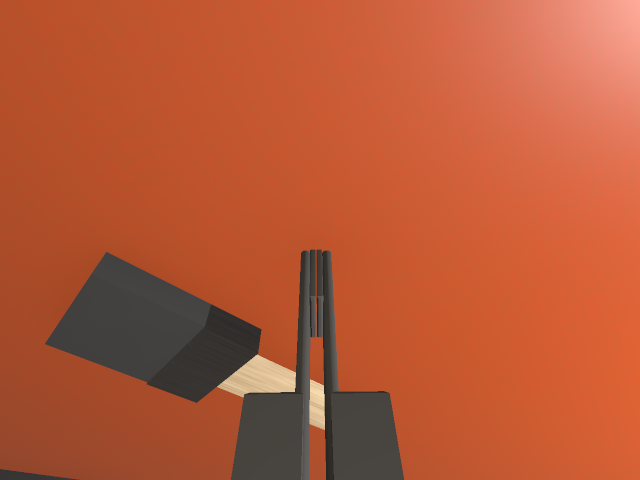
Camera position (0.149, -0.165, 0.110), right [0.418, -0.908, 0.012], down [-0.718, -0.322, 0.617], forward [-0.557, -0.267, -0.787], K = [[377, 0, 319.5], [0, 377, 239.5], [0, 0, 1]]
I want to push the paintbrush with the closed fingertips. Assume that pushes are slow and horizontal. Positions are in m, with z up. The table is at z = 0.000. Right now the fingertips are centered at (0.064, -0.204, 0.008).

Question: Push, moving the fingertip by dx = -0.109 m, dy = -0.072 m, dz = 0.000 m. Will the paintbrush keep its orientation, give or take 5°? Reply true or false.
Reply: false

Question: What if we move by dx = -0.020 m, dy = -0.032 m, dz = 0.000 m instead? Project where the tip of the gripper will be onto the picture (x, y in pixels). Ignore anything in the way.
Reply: (365, 325)

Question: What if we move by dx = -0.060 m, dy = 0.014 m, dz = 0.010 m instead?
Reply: (227, 369)

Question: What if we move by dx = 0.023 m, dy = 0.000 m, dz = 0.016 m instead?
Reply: (347, 255)
